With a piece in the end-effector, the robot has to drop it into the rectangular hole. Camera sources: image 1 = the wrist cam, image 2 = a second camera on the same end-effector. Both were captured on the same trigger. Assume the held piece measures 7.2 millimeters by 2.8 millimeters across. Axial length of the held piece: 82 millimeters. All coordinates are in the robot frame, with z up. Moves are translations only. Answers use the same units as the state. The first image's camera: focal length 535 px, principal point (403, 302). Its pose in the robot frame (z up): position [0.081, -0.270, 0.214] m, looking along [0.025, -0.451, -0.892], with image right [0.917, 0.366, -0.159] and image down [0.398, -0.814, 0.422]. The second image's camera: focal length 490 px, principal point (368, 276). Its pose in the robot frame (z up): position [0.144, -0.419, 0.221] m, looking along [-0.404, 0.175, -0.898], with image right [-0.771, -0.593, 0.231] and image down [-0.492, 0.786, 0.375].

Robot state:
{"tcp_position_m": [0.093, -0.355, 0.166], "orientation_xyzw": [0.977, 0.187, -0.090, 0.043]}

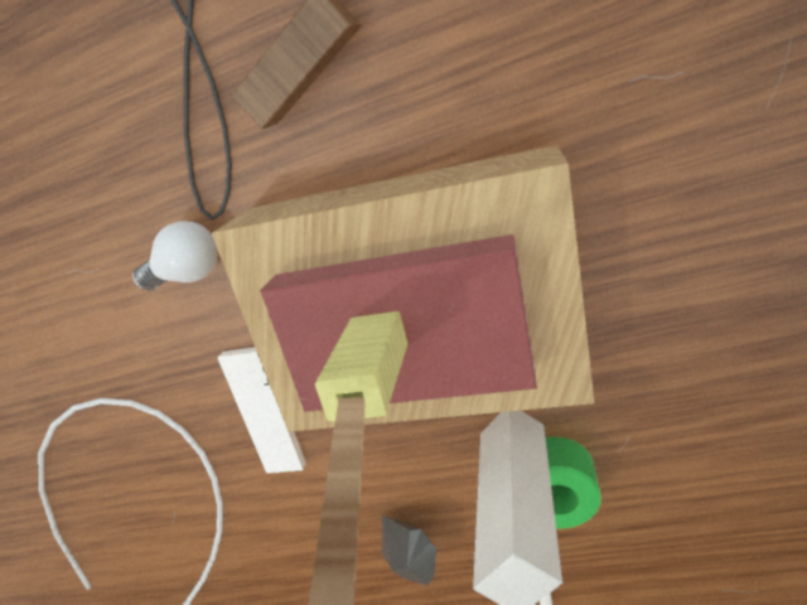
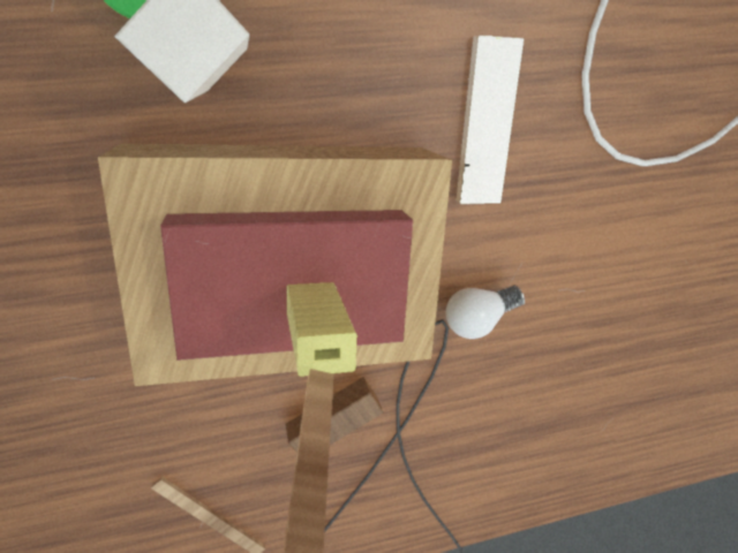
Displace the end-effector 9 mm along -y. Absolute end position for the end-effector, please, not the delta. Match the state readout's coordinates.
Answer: [0.093, -0.364, 0.166]
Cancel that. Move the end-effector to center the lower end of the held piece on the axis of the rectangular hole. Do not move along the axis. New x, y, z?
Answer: [0.092, -0.359, 0.166]
